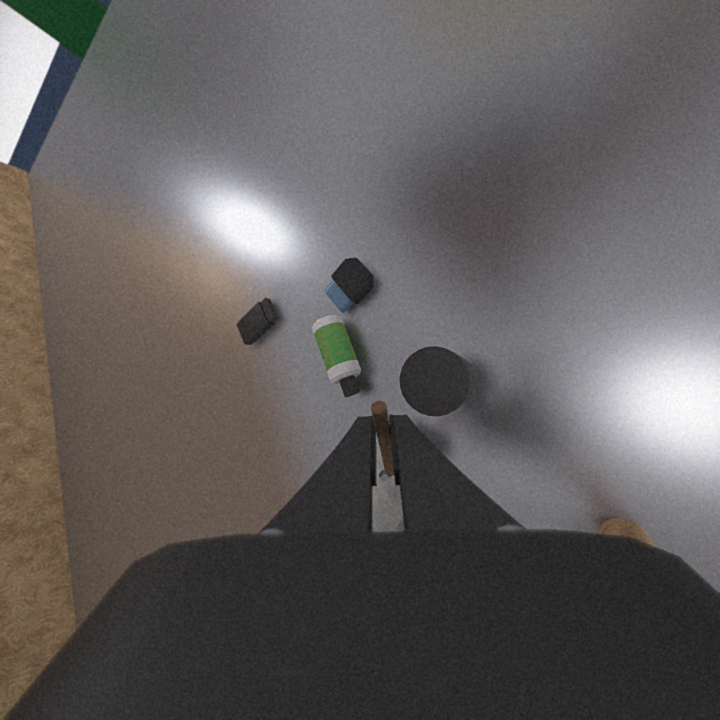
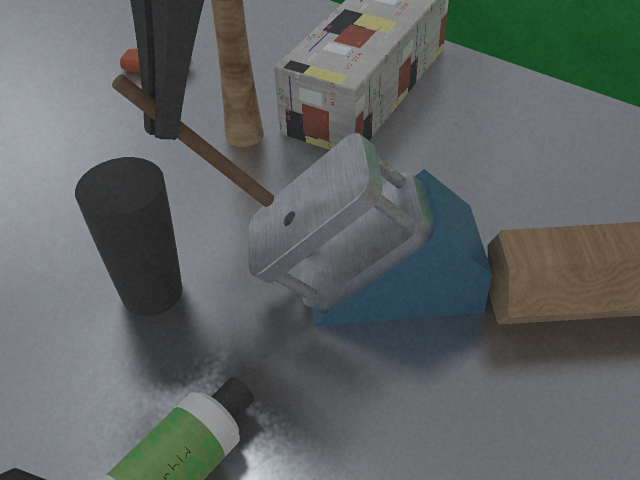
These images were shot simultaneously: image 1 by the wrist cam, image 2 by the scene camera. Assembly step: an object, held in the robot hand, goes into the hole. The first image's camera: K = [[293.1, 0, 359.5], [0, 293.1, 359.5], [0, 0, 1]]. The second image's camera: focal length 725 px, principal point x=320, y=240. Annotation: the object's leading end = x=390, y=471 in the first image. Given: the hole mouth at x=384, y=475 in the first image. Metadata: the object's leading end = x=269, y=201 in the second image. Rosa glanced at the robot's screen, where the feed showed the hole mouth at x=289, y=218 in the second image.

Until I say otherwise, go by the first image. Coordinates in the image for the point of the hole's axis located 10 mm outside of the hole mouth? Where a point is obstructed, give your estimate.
x=384, y=467
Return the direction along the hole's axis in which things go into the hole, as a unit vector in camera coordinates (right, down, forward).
[0.10, 0.67, 0.74]
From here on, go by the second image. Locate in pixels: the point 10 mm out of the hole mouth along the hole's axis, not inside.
x=268, y=205
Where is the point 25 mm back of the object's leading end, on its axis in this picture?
x=219, y=161
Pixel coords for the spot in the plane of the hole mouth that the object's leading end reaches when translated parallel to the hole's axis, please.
x=287, y=213
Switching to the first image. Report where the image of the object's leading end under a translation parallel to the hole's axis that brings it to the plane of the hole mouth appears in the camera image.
x=390, y=477
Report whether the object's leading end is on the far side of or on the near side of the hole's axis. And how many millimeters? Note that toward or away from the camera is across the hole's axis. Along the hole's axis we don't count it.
2 mm to the near side
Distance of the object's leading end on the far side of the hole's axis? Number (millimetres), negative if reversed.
-2
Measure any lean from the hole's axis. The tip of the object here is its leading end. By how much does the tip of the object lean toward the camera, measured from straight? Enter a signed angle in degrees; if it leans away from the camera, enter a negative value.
-4.7°
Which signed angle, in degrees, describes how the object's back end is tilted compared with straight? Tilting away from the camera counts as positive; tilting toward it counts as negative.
-4.7°
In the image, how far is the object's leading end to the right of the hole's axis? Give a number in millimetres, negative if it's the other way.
+3
